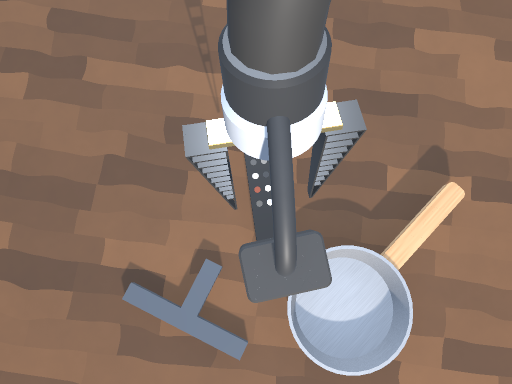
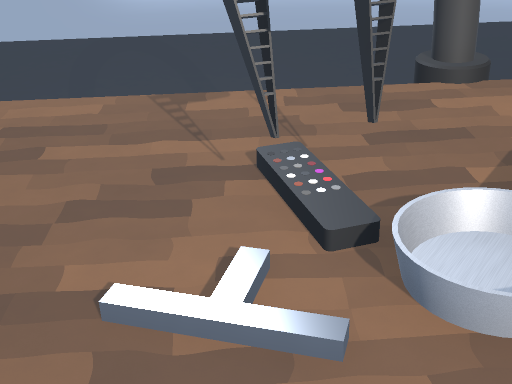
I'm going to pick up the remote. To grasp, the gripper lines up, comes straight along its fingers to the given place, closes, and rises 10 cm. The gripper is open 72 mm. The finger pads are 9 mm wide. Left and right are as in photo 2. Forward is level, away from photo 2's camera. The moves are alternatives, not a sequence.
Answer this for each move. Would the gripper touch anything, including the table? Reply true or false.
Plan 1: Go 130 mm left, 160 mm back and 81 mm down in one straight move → true
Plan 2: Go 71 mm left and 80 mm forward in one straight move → false
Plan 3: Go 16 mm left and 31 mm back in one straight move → false
